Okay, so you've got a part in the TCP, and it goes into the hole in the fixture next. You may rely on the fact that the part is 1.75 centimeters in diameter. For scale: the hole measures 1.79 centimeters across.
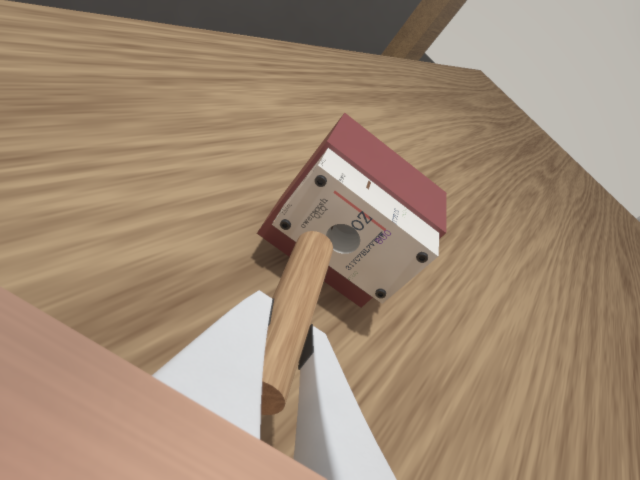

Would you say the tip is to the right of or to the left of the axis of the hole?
Left
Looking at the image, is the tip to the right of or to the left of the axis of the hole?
Left
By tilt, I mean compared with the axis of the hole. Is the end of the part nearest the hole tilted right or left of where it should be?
left
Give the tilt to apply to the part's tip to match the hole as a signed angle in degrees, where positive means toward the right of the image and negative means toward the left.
+2°
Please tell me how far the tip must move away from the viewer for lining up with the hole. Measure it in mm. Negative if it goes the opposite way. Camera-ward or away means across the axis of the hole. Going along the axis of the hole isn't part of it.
+3.3
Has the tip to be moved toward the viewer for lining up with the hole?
No
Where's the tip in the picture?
[314, 246]
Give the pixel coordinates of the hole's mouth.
[342, 239]
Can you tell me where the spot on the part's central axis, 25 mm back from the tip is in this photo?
[302, 280]
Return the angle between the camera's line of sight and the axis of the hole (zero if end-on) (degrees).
34
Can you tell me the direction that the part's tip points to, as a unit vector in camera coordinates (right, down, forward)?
[0.20, -0.55, 0.81]
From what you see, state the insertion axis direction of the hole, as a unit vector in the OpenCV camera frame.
[0.23, -0.53, 0.81]
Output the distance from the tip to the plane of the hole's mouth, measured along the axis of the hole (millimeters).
19.6
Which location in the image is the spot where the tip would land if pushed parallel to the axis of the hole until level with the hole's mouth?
[323, 225]
